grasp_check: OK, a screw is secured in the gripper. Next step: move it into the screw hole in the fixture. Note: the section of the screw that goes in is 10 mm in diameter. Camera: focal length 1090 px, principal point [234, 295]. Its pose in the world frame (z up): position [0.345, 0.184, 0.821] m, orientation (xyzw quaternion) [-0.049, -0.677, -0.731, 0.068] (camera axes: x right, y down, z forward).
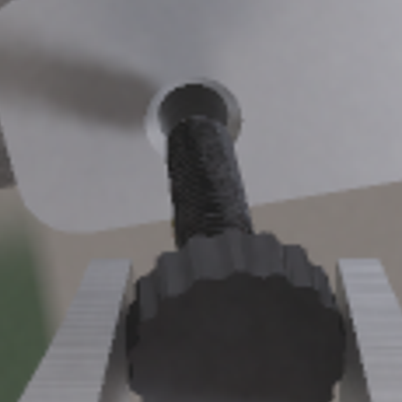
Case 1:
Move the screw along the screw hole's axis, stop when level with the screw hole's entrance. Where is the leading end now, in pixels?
[193, 120]

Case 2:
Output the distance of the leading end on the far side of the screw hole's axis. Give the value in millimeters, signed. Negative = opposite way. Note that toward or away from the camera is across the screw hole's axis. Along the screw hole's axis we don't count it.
-0.3

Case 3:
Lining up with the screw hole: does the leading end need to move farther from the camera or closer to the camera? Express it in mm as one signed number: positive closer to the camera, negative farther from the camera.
-0.3

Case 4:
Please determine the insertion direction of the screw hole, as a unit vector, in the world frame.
[0.00, 0.86, -0.51]

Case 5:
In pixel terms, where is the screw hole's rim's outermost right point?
[229, 115]

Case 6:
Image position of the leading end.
[198, 145]

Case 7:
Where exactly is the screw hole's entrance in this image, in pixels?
[194, 122]

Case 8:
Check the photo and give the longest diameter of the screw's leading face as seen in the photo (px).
66

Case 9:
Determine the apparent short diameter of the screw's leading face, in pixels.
59

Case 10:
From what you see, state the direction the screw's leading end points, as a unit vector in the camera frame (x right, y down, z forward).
[-0.11, -0.57, 0.82]

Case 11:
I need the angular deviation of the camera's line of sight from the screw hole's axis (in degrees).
26

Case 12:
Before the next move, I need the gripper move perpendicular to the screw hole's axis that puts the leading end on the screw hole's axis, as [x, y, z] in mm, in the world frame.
[0.0, 0.2, 0.3]

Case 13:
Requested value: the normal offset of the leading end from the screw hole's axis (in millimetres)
0.3
